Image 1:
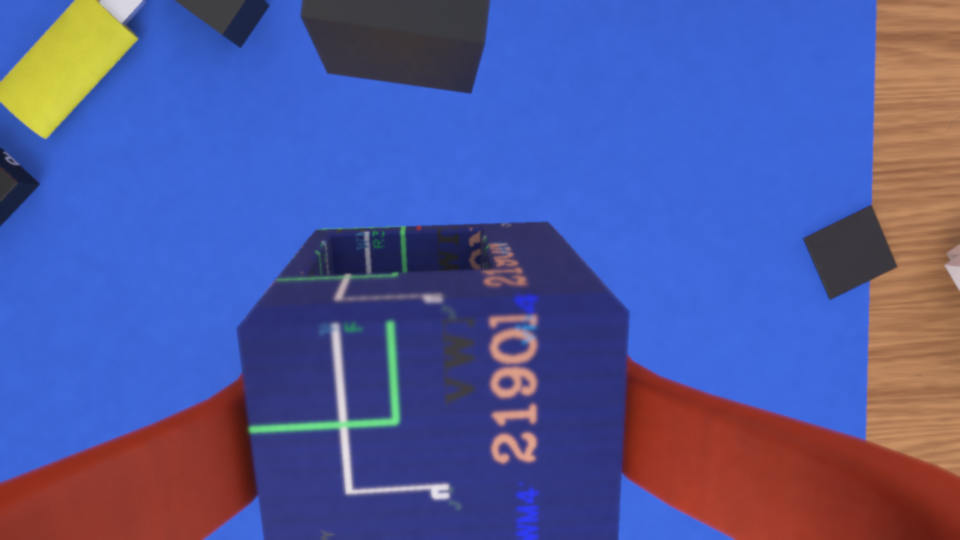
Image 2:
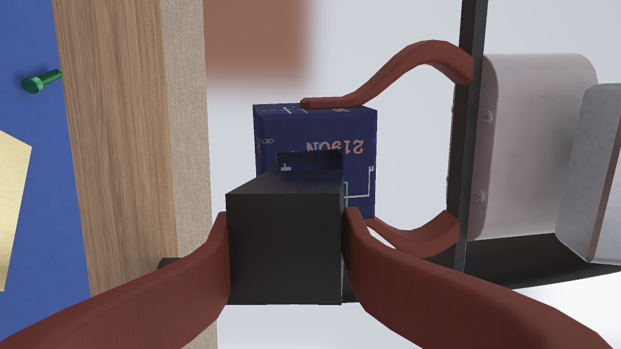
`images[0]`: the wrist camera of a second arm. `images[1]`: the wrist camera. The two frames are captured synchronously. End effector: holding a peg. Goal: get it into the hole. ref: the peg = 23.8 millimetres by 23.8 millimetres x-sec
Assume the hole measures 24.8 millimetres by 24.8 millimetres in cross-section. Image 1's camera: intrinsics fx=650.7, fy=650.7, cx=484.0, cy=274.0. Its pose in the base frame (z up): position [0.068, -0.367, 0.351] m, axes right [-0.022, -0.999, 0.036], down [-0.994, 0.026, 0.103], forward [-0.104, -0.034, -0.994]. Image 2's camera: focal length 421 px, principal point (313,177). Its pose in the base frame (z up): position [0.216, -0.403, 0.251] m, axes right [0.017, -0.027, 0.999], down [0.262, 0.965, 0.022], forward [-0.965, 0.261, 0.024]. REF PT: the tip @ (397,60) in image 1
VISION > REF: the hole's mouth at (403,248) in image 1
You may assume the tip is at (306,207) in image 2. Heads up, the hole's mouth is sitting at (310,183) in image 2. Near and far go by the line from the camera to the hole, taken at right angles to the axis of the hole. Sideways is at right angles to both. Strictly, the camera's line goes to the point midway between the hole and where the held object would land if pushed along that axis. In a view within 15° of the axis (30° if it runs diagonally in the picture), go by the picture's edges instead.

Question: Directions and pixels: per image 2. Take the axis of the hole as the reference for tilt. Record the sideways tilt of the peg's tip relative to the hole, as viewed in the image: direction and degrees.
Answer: Right, 10°

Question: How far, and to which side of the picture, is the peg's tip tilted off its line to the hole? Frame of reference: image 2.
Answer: 10° to the right

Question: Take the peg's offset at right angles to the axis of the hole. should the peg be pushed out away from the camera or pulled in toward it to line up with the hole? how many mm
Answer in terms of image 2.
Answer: pushed out away from the camera, 3 mm

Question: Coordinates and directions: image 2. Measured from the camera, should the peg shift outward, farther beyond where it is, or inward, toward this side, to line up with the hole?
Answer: Outward

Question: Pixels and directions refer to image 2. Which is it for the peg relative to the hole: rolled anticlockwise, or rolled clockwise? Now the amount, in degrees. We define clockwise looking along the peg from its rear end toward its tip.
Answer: 0°

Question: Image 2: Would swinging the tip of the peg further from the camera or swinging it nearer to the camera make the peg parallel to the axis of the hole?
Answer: Nearer

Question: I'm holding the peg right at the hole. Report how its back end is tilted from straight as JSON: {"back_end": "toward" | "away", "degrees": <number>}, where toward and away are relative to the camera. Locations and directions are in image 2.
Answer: {"back_end": "toward", "degrees": 16}

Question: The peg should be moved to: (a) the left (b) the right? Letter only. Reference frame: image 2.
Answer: b

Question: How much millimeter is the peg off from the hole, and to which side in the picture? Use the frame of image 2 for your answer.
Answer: 6 mm to the left
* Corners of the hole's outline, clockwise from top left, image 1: (330,233), (479,228), (494,268), (303,275)
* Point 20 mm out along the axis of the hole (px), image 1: (396,110)
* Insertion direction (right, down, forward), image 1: [0.02, 0.96, 0.28]
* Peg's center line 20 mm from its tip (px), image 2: (298,221)
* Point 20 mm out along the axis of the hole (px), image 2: (322,199)
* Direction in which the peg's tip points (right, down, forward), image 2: [0.09, -0.12, 0.99]
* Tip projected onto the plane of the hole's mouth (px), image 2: (293,184)
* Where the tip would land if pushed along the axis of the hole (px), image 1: (406,238)
